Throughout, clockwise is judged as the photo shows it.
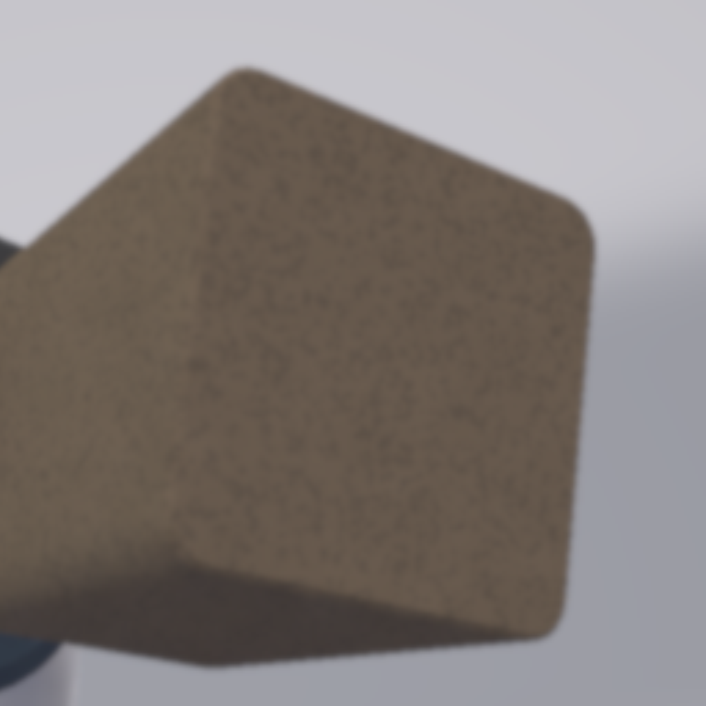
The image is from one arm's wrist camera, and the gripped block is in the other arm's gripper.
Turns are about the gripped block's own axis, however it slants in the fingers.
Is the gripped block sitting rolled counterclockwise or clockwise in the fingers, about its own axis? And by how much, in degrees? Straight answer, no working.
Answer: counterclockwise, 6°
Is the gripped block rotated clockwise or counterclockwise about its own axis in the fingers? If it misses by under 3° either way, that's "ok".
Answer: counterclockwise
